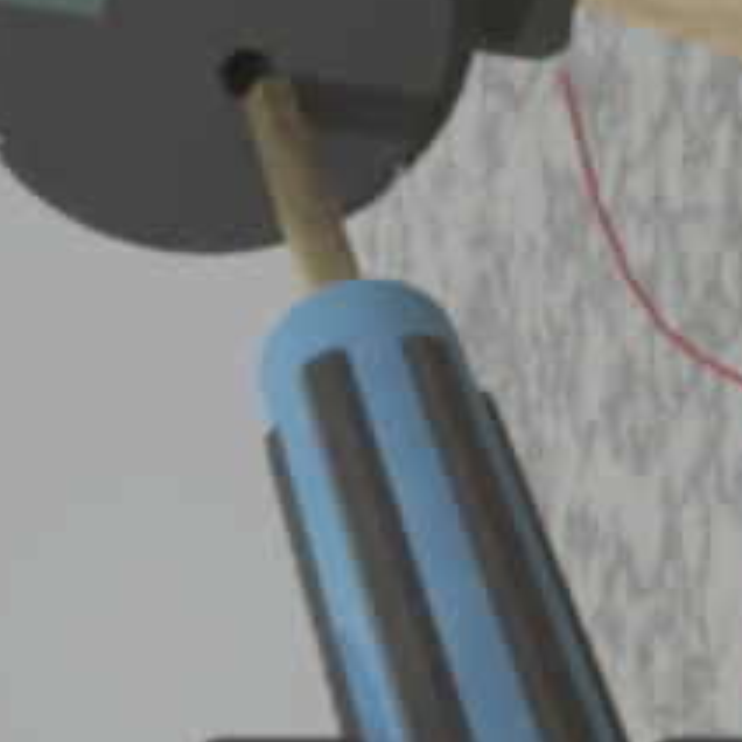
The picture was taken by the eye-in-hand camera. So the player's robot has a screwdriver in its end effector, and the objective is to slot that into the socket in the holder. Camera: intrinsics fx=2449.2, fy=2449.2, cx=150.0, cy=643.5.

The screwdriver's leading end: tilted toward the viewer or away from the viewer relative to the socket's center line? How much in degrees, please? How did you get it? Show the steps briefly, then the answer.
If it were straight, the screwdriver would be seen about 27° from end-on
It's seen about 30° from end-on
Its tail end leans 30 - 27 = 3° away from the viewer, so its leading end points toward the viewer
Answer: toward, 3 deg

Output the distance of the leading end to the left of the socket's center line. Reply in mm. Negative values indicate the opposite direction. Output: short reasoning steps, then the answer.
Leading end at [271, 98], socket at [248, 75]
Gap along the axis ≈ 0.4 mm
Pushed straight in, it lands at [270, 96]
Its miss has a component of 20.6 px to the right
Scale that way ≈ 13.4 px/mm
Offset = 20.6 / 13.4 = 1.5 mm
Answer: -1.5

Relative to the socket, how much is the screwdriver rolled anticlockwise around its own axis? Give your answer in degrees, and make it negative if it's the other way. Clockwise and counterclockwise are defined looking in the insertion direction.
9

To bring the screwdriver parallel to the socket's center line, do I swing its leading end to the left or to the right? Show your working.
Leading end at [271, 98]
50 mm back along its center line: [405, 506]
If it were straight, that would be at [301, 488]
The difference has a component of 102.5 px to the right
At about 16.9 px/mm, that's 102.5 / 16.9 = 6.1 mm
Its tail end leans asin(6.1 / 50) = 7° that way, so its leading end points to the left
Answer: right

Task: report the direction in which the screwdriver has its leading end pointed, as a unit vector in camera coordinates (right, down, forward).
[-0.12, -0.65, 0.75]
